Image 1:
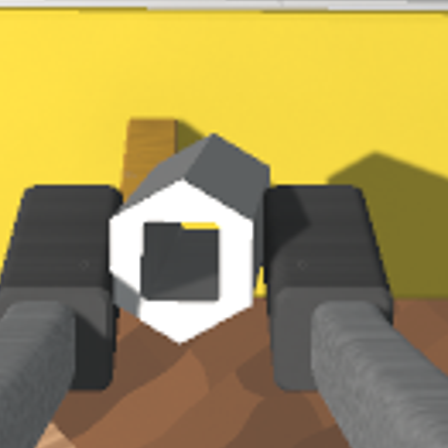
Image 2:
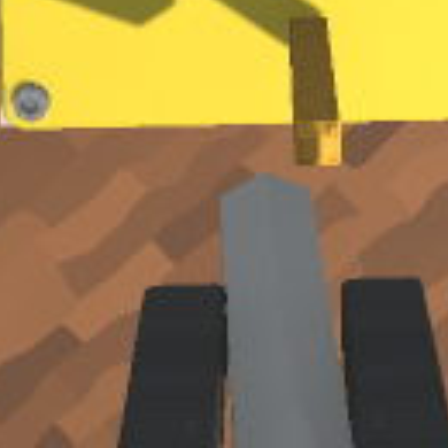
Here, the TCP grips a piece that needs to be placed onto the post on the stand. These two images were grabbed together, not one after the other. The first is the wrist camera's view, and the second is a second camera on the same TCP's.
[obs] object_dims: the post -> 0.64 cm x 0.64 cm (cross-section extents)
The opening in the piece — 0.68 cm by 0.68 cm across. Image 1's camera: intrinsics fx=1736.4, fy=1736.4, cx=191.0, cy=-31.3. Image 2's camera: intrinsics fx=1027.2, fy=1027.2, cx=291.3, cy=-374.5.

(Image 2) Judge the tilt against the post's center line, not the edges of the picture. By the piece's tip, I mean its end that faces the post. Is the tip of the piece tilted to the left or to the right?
The tip is tilted to the left.
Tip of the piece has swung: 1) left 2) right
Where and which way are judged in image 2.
1
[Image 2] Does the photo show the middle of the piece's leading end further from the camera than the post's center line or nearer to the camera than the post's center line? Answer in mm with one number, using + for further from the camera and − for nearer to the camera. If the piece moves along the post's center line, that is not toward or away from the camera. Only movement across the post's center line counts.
6.1
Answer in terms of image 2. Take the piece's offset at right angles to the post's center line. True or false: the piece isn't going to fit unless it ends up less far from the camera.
True
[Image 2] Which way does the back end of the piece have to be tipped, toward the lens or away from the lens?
Toward the lens
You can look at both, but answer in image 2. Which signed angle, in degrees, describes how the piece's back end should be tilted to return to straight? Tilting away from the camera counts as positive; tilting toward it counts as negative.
-12°
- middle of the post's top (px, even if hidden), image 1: (146, 239)
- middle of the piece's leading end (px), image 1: (213, 197)
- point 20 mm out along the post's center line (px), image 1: (140, 315)
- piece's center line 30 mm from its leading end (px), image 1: (188, 247)
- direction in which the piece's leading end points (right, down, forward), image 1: [0.09, -0.01, 1.00]
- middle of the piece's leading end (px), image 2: (265, 212)
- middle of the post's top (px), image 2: (317, 148)
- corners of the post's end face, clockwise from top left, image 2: (298, 130), (336, 130), (337, 166), (299, 167)
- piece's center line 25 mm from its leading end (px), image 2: (285, 397)
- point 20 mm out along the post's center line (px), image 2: (326, 246)
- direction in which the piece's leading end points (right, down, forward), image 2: [-0.11, -0.26, 0.96]
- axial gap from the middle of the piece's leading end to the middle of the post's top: 3.9 mm
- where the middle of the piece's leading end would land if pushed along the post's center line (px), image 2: (265, 194)
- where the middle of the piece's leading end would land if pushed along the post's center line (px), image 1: (212, 185)
